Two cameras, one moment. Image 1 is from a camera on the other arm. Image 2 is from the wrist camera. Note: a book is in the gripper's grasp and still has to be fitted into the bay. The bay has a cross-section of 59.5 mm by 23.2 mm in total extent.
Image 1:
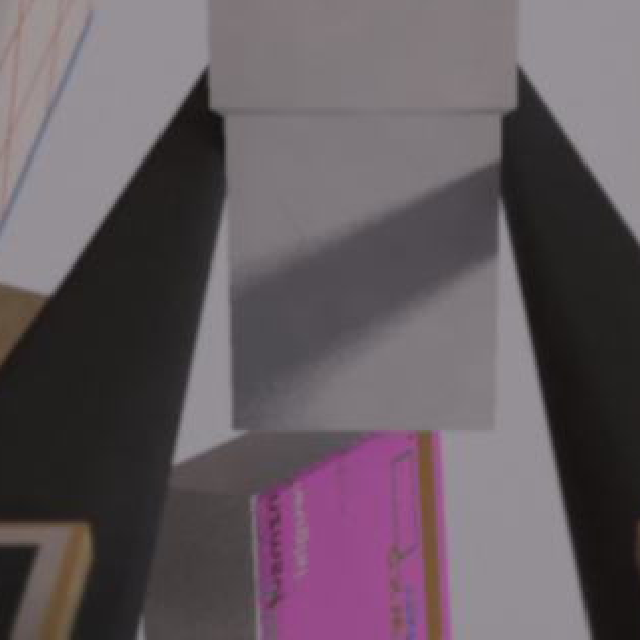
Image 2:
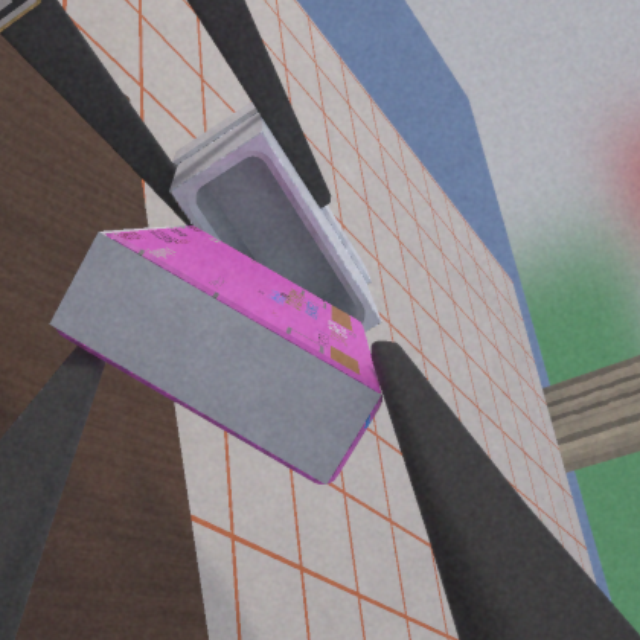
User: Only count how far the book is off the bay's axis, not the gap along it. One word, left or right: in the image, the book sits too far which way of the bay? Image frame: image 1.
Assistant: left
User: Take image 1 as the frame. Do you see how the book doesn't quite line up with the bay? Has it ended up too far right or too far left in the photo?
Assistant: It's ended up too far left.
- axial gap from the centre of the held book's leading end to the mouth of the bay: 20.7 mm
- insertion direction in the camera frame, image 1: [0.00, -0.98, -0.19]
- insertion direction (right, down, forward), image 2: [0.01, -0.38, 0.93]
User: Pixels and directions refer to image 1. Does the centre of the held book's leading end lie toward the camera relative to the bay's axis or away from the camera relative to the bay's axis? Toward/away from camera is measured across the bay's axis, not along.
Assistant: away
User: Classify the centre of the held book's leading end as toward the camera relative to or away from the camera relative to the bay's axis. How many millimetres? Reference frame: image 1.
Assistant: away, 3.0 mm
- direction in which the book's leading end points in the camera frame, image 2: [0.10, -0.14, 0.98]
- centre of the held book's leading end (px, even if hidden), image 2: x=259, y=305
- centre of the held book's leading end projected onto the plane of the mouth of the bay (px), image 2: x=258, y=282
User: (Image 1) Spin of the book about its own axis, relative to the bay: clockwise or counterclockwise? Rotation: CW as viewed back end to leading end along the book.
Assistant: counterclockwise
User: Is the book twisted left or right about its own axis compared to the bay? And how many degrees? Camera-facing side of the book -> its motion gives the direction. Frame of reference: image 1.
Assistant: left, 28°
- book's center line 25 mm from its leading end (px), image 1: x=313, y=602
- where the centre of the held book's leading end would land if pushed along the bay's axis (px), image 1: x=303, y=306
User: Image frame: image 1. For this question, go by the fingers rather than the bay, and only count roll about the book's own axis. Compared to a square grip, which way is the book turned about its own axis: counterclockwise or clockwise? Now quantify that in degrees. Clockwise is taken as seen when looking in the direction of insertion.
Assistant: clockwise, 29°
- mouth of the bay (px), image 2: x=278, y=259
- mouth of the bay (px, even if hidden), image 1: x=363, y=314
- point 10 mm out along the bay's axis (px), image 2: x=279, y=269
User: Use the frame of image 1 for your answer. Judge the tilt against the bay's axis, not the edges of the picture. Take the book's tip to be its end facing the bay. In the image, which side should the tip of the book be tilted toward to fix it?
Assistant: Right
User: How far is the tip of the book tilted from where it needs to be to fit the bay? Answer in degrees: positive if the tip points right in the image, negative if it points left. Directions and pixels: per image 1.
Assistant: -3°
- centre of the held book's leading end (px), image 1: x=305, y=434
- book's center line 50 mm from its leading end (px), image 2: x=242, y=327
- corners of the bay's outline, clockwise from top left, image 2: x=189, y=195, x=257, y=151, x=363, y=319, x=297, y=357
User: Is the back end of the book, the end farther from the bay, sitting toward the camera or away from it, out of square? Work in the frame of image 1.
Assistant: Toward the camera
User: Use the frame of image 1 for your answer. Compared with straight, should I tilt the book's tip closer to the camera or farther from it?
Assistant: Closer to the camera.
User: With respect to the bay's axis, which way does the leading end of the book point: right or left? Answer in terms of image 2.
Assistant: right
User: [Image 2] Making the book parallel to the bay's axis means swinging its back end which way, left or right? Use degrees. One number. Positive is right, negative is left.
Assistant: 4
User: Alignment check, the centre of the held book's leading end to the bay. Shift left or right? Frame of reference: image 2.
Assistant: right
